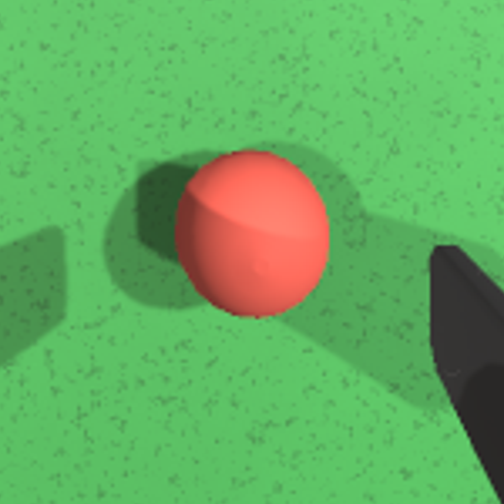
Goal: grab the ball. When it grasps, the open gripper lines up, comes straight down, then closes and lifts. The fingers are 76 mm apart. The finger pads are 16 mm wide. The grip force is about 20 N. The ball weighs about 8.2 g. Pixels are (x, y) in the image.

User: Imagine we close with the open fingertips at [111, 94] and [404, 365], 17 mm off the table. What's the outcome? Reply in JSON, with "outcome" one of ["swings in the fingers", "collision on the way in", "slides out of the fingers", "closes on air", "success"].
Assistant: {"outcome": "success"}
